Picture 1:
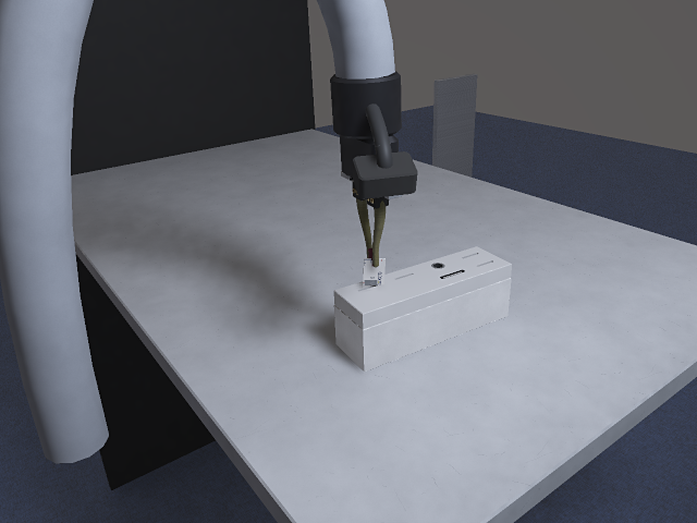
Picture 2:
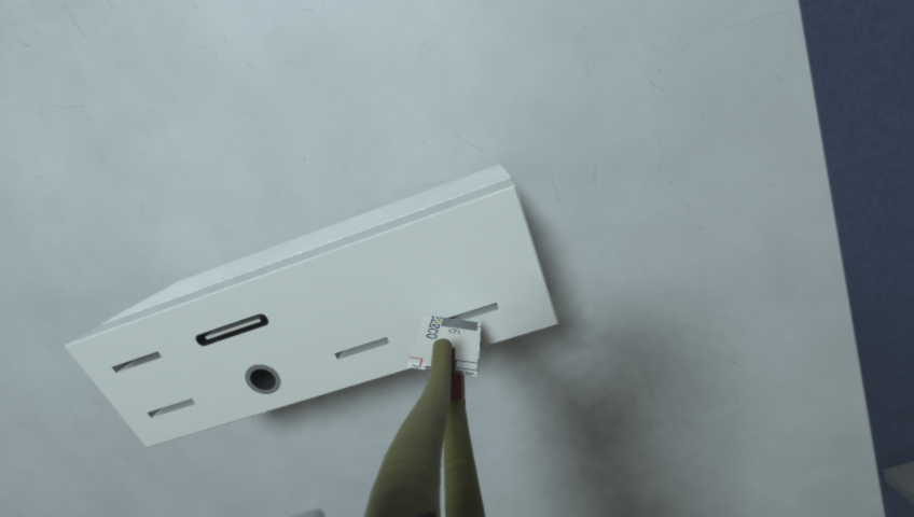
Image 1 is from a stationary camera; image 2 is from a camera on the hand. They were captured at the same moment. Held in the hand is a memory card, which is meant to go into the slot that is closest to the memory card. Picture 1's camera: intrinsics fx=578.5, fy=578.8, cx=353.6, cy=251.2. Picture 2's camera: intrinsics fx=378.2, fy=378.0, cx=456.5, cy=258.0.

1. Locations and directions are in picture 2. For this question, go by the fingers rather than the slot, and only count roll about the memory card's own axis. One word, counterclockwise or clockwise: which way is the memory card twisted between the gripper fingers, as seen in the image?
clockwise
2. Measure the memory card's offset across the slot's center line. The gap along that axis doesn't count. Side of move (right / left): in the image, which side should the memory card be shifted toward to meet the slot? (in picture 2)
Right
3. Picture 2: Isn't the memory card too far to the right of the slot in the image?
No
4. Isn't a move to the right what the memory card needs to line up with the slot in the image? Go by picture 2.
Yes
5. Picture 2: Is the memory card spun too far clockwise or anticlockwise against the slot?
clockwise
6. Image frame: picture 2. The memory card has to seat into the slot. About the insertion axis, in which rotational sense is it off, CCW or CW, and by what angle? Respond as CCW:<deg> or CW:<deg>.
CW:25.8
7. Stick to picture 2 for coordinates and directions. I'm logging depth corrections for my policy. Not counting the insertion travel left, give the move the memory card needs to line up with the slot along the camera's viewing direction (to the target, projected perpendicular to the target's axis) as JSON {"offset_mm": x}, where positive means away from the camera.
{"offset_mm": -2}
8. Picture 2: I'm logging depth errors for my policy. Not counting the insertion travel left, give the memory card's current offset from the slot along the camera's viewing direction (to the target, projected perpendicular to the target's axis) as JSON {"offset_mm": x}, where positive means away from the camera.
{"offset_mm": 2}
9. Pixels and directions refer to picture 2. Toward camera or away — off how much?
2 mm away from the camera.
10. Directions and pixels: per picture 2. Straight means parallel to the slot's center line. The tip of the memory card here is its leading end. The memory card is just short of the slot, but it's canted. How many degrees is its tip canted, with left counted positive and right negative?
-3.9°
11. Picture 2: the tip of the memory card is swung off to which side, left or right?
right
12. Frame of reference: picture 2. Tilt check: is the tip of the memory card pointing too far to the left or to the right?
right
